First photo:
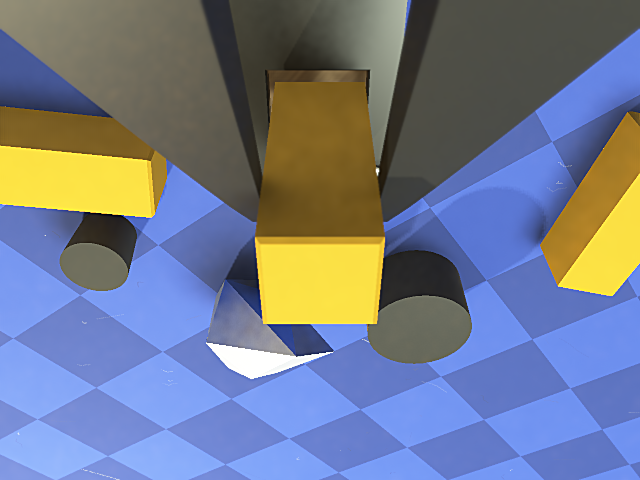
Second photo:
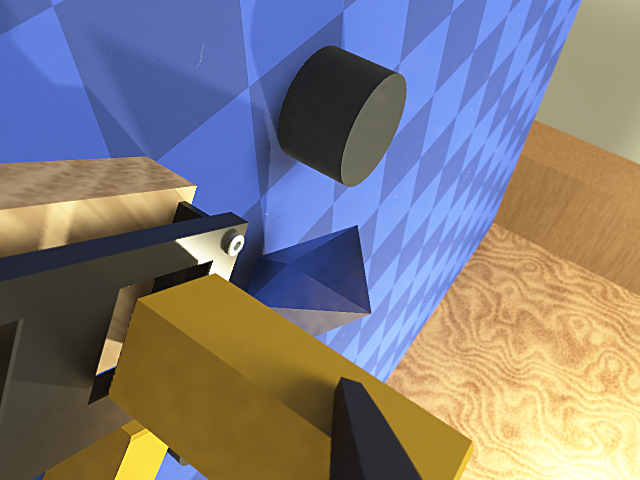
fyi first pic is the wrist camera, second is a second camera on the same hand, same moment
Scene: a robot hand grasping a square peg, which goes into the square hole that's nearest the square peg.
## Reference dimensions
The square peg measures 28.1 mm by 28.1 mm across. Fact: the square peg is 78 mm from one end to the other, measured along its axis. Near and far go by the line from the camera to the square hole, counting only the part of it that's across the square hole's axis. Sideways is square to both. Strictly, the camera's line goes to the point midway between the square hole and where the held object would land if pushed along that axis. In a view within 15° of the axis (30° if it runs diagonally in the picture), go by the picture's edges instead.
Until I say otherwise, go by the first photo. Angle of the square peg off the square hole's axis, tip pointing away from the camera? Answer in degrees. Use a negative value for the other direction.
0
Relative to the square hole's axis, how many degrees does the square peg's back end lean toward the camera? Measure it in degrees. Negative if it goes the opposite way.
0
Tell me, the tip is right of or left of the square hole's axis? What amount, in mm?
right, 1 mm
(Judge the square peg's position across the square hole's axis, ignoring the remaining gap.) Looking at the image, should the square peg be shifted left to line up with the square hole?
Yes
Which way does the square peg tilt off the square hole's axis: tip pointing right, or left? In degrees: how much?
0°
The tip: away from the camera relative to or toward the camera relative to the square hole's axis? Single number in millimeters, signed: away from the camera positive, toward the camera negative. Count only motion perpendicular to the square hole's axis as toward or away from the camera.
0
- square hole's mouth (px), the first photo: (317, 116)
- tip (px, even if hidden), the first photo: (319, 120)
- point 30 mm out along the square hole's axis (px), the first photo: (317, 166)
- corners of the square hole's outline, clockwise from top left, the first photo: (266, 71), (368, 71), (363, 157), (272, 157)
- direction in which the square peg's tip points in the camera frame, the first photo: [0.00, -0.65, 0.76]
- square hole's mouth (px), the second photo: (154, 328)
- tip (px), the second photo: (161, 329)
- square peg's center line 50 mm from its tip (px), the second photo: (322, 447)
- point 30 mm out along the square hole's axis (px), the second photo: (246, 394)
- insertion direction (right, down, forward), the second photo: [-0.82, -0.47, 0.34]
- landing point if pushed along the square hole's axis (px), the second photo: (155, 325)
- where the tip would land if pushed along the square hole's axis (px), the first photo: (319, 117)
